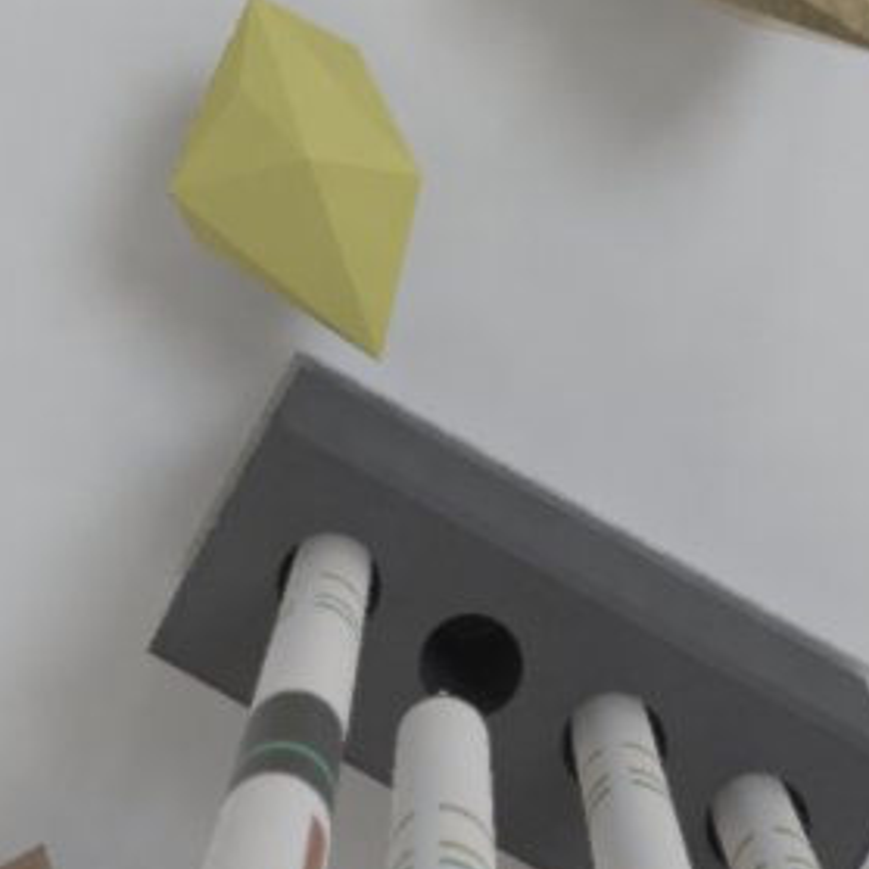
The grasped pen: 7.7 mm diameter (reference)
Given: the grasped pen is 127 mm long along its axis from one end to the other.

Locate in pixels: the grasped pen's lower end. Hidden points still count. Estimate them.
(442, 695)

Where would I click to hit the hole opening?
(471, 665)

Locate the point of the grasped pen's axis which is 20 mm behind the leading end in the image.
(442, 770)

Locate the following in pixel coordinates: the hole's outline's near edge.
(470, 613)

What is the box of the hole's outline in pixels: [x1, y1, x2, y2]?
[419, 613, 523, 718]

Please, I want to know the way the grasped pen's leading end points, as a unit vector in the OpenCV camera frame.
[0.02, 0.02, 1.00]

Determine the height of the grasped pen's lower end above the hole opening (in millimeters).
17 mm

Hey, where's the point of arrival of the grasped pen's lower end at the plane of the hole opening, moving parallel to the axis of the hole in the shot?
(443, 644)

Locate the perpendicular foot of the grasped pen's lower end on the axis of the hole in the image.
(472, 719)

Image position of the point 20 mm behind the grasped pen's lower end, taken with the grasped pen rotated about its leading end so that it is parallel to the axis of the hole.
(441, 770)

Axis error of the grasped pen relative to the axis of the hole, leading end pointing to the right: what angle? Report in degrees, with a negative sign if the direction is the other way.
0

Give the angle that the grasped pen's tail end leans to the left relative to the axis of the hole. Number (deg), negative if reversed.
0

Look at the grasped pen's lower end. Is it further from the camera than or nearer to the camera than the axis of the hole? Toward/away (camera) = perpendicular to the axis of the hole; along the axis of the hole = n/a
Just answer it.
nearer

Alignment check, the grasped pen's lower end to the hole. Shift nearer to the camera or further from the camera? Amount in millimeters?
further, 2 mm
